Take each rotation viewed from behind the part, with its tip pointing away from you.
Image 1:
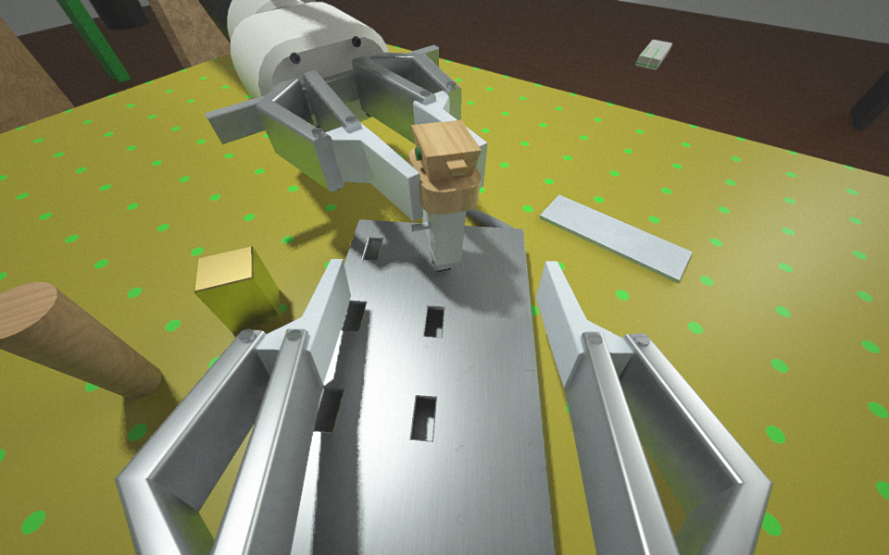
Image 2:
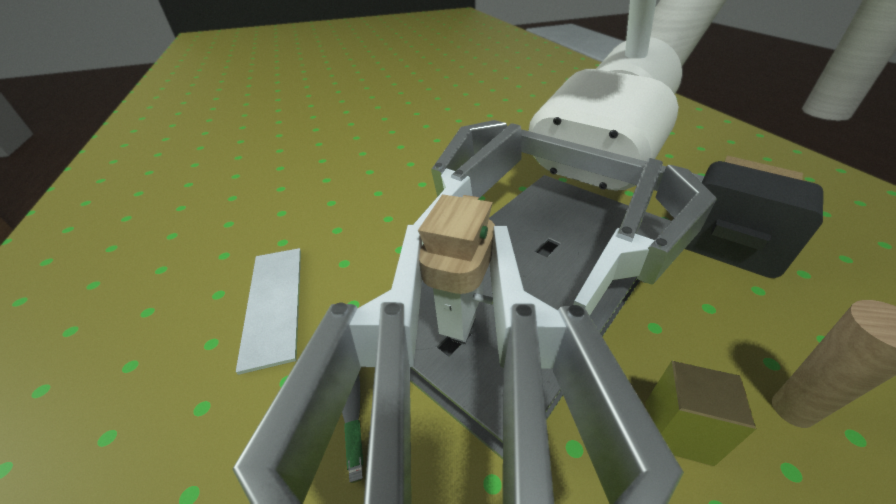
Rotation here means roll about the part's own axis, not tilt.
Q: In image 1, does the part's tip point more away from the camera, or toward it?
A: away
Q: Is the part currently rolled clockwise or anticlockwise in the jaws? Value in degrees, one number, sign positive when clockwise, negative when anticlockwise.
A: 20
